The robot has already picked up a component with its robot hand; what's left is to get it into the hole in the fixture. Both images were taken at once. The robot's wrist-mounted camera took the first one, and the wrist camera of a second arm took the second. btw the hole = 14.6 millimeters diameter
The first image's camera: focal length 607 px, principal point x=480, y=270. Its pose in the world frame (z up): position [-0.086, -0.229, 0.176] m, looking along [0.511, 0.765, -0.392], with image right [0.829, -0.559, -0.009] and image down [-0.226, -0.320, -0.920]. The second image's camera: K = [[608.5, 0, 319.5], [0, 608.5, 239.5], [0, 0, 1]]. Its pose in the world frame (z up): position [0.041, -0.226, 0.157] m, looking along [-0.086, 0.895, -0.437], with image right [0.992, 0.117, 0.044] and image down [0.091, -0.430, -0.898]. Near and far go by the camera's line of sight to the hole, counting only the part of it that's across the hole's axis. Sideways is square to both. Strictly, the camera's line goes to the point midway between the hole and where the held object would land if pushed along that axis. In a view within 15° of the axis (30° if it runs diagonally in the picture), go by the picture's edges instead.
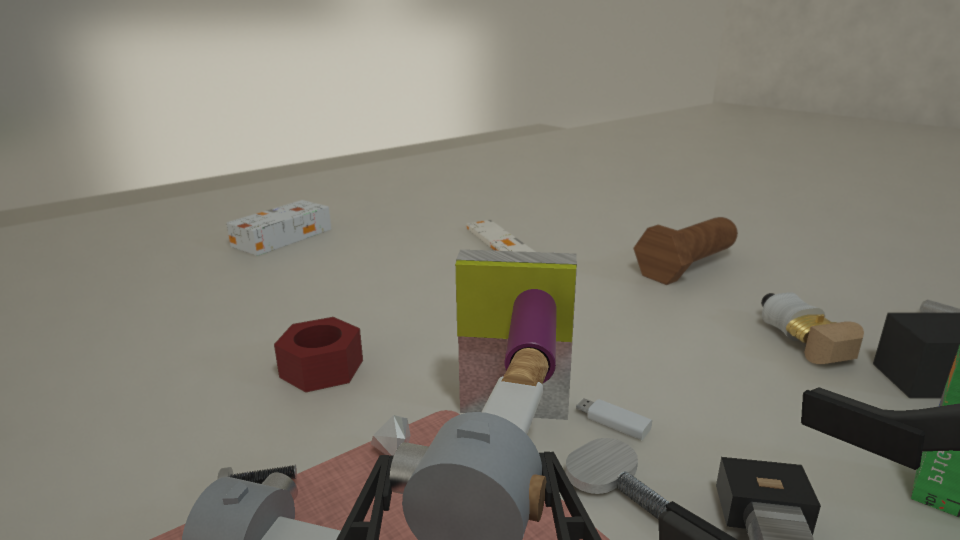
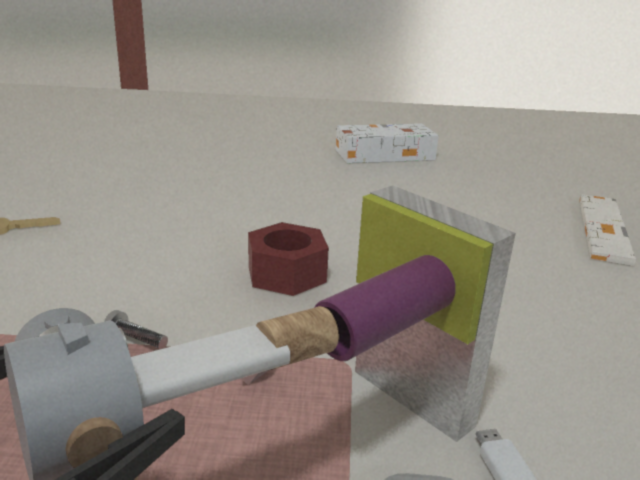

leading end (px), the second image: x=325, y=328
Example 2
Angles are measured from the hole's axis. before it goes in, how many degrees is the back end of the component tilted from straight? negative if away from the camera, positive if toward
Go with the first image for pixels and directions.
+2°
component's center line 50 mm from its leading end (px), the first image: x=492, y=448
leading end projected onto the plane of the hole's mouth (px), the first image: x=531, y=359
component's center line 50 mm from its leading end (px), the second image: x=147, y=378
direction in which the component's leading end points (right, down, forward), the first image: [0.29, -0.33, 0.90]
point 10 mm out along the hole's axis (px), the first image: x=528, y=380
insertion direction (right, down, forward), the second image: [0.74, -0.27, 0.62]
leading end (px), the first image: x=530, y=363
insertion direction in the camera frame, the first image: [0.12, -0.39, 0.91]
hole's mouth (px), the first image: x=529, y=364
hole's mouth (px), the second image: x=332, y=331
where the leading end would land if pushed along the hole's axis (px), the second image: x=333, y=324
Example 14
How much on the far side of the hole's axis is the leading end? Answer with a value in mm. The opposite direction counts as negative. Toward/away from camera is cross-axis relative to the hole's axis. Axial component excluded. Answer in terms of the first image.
-2
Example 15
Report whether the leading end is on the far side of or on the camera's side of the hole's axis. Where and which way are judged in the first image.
camera's side
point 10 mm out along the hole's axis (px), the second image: x=305, y=344
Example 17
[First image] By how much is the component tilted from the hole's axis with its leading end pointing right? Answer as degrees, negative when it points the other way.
10
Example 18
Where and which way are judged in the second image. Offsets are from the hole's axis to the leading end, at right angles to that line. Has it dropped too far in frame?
No
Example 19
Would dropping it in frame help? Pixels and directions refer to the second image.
Yes
